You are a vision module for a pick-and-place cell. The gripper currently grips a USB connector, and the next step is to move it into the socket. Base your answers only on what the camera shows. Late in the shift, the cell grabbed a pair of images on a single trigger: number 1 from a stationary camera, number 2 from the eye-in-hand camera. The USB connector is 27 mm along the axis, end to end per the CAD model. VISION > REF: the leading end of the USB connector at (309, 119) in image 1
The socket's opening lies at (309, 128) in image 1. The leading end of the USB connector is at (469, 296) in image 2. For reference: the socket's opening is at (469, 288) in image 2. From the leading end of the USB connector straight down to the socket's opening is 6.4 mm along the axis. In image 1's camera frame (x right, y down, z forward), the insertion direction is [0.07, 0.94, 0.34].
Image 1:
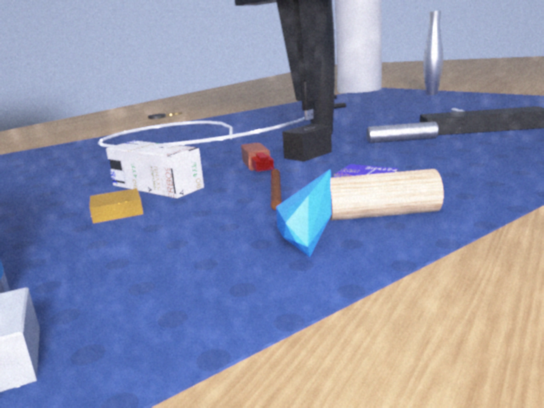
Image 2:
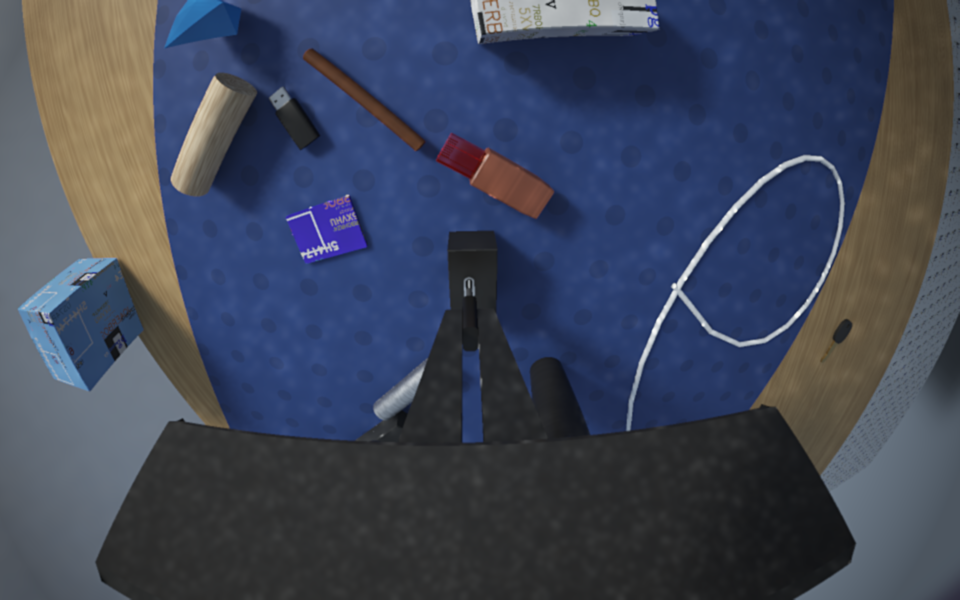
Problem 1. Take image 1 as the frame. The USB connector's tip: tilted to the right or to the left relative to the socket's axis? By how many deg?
0 deg
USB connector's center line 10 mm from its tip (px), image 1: (308, 105)
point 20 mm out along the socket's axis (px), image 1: (308, 100)
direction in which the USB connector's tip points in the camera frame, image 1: [0.07, 0.94, 0.34]
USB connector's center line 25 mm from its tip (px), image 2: (470, 336)
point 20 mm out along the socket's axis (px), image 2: (469, 316)
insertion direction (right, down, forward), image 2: [-0.02, -0.53, 0.85]
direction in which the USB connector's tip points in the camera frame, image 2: [-0.02, -0.53, 0.85]
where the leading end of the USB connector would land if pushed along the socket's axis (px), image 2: (469, 288)
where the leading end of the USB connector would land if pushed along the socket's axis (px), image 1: (309, 128)
